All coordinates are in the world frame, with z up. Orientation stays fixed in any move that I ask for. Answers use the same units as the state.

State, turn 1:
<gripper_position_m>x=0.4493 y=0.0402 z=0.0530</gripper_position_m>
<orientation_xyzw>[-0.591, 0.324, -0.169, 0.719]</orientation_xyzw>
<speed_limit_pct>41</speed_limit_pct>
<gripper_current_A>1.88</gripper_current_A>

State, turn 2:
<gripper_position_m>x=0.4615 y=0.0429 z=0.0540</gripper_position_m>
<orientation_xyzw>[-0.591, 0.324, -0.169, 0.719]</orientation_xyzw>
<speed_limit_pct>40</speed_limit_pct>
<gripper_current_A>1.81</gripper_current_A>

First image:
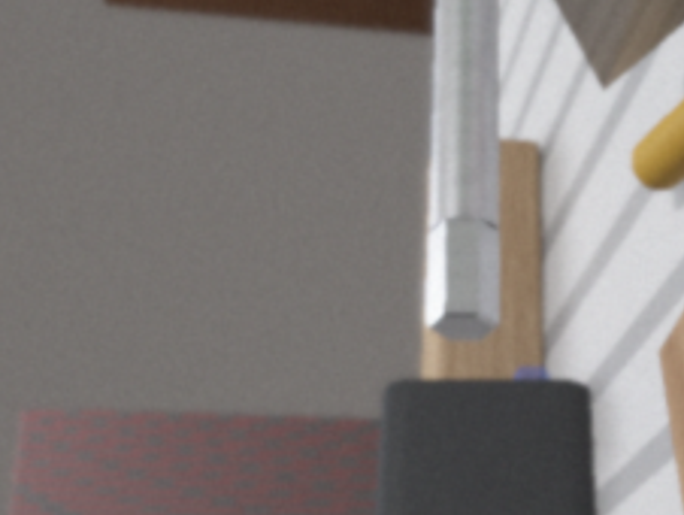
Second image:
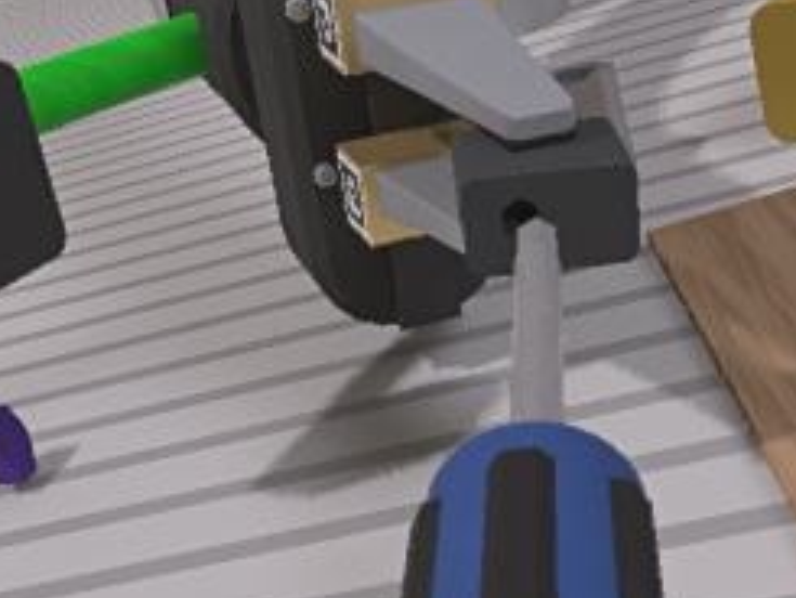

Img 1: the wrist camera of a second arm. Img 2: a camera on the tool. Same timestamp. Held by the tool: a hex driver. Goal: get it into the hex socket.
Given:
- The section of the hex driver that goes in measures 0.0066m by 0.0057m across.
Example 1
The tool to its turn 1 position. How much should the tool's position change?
x=-0.0122 y=-0.0027 z=-0.0010
